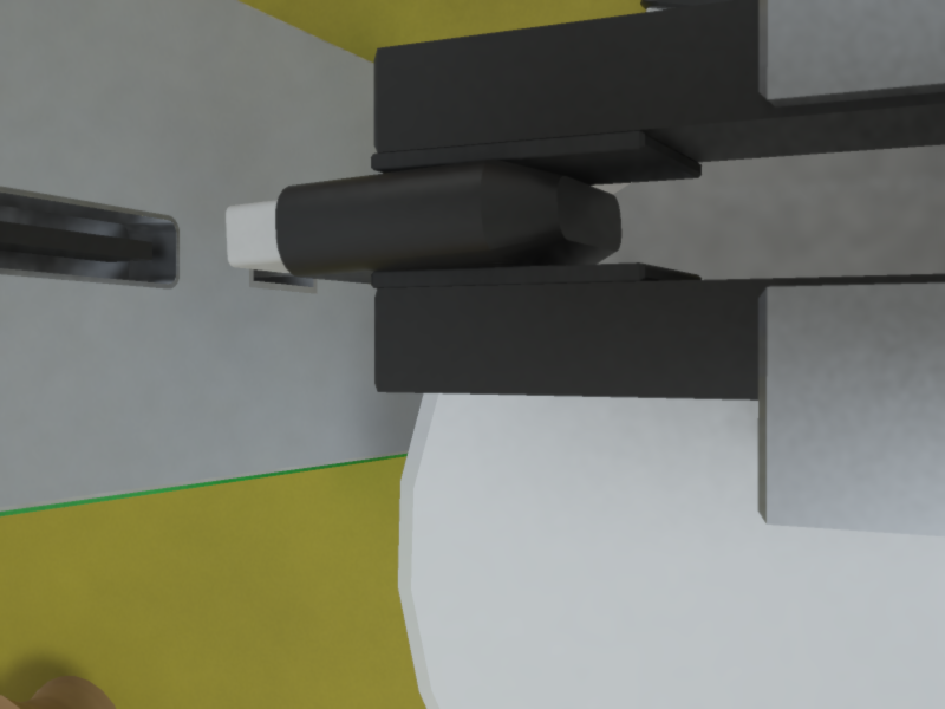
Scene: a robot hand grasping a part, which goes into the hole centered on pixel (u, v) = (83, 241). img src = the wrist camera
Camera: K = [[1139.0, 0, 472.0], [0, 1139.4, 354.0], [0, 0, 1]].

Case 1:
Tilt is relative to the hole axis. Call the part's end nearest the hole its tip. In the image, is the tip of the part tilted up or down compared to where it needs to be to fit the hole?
down
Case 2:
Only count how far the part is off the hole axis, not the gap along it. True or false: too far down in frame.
True
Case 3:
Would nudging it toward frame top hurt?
No
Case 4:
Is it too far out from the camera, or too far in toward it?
Too far out from the camera, 26 mm.
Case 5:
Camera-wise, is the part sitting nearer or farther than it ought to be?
farther
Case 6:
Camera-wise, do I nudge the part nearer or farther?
nearer
